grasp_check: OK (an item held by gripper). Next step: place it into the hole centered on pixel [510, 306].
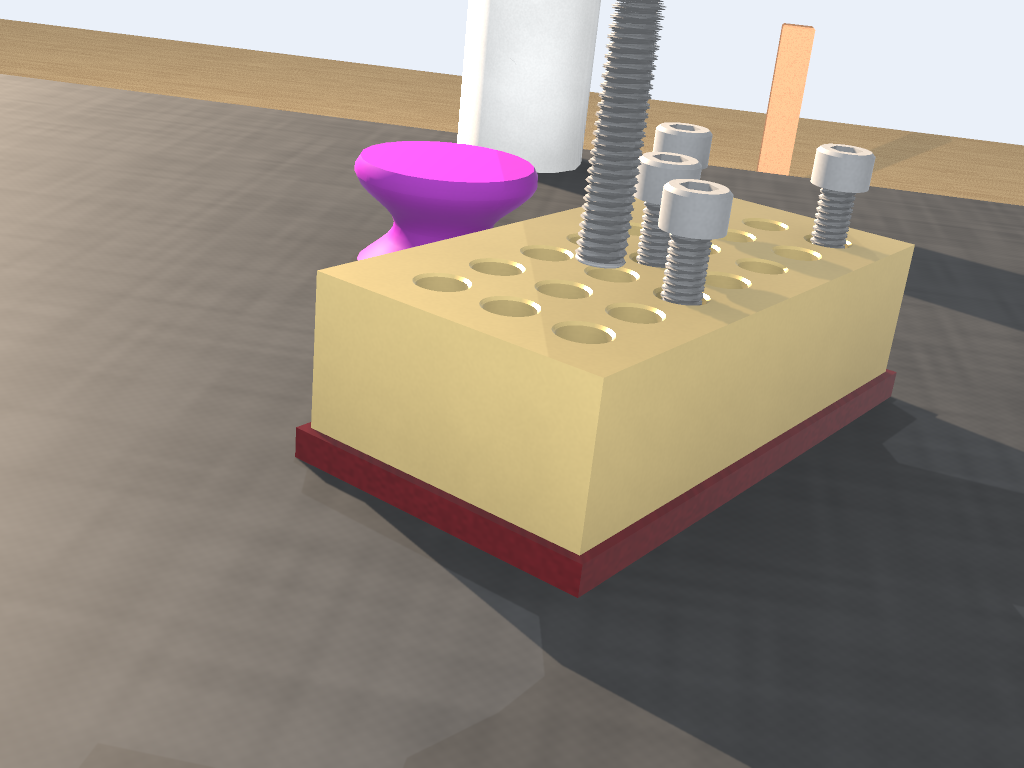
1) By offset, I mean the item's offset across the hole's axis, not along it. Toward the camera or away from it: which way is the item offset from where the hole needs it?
Toward

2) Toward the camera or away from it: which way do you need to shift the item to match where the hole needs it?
Away

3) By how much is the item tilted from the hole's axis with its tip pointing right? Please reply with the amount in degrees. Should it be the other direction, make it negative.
-1

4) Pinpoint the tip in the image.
[599, 261]

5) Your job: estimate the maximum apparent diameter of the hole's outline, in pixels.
55

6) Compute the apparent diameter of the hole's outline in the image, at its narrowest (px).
18

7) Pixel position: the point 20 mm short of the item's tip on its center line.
[619, 130]

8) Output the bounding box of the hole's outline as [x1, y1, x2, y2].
[482, 296, 537, 315]

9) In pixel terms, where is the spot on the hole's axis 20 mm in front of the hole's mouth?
[521, 191]

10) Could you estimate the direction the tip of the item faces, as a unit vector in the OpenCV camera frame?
[-0.12, 0.92, 0.36]

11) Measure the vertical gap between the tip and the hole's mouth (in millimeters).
15

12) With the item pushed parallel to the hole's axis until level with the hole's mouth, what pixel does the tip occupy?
[588, 351]

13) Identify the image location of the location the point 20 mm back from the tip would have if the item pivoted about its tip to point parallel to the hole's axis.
[616, 131]

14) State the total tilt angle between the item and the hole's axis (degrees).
2
